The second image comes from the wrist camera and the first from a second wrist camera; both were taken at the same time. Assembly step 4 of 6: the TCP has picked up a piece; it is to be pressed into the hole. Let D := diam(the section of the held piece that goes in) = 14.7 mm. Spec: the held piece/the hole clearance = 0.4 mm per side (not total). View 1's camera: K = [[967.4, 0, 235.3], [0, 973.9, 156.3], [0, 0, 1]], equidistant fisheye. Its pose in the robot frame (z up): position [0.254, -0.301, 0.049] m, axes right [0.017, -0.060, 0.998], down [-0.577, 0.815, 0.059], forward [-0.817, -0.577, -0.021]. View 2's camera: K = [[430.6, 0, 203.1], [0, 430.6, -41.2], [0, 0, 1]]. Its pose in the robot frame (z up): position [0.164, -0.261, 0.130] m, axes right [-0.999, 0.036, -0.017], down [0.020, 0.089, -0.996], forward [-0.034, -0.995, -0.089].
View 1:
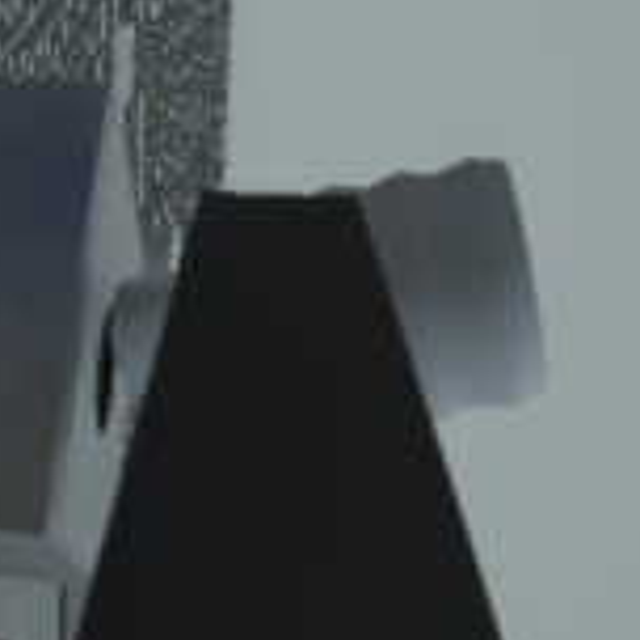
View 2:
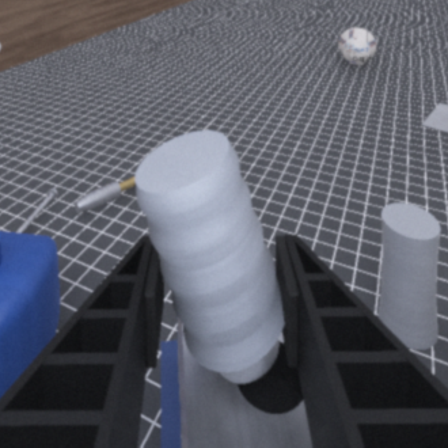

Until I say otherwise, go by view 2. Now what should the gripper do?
Tilt the piece's back end 18.4° right and 2.6° towards the camera, pivoting on its leading end. Shift the piece 5 mm right and 1 mm towards the camera. Then push it straight in.
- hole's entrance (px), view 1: [106, 371]
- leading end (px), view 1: [134, 342]
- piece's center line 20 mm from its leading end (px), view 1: [305, 314]
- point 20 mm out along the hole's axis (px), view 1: [276, 383]
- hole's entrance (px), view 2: [270, 373]
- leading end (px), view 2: [247, 350]
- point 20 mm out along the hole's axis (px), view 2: [270, 286]
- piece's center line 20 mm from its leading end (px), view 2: [218, 263]
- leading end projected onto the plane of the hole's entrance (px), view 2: [248, 365]
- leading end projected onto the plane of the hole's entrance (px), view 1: [104, 339]
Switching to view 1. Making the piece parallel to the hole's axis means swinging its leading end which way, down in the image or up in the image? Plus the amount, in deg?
11.8° up
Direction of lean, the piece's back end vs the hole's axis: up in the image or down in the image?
up
